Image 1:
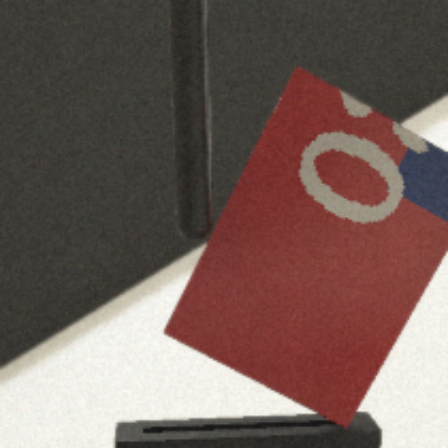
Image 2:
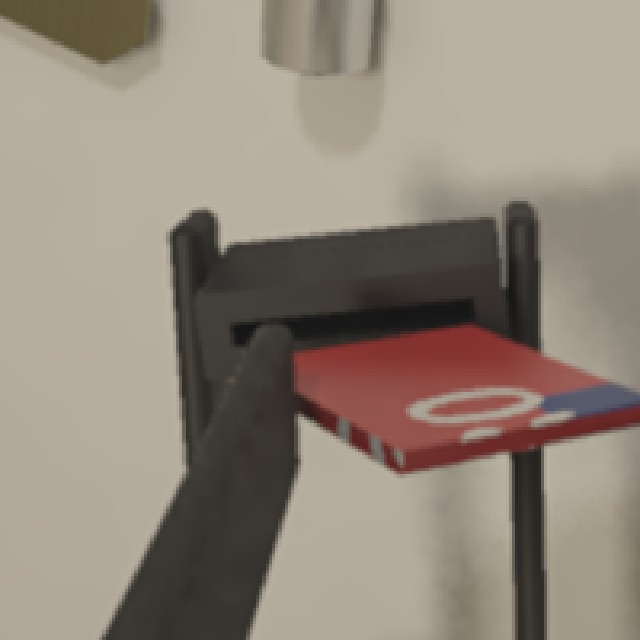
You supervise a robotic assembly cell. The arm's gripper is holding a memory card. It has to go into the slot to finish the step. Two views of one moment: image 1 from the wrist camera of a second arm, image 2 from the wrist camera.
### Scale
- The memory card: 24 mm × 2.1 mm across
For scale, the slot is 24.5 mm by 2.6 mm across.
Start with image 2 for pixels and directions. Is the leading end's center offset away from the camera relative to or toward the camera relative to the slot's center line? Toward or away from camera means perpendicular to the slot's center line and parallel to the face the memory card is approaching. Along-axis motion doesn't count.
Away

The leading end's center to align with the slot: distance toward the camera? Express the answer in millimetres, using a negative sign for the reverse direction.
+1

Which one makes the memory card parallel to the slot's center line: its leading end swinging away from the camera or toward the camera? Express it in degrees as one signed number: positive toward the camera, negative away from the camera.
+9

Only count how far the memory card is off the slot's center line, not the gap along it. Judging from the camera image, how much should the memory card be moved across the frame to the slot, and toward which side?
1 mm toward the left

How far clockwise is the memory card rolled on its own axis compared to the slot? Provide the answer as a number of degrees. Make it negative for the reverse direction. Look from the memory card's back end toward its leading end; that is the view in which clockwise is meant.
+5

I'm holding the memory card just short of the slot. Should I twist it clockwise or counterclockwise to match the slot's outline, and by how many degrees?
Counterclockwise, 5 degrees.
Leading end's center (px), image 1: [255, 380]
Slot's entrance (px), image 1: [246, 426]
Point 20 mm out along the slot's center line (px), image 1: [243, 254]
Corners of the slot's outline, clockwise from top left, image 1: [143, 427], [346, 419], [350, 424], [142, 433]
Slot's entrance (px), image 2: [352, 322]
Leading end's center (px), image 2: [361, 352]
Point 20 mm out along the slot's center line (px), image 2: [338, 383]
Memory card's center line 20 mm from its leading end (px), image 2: [461, 401]
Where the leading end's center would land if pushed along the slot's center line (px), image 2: [365, 336]
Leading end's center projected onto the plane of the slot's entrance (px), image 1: [256, 429]
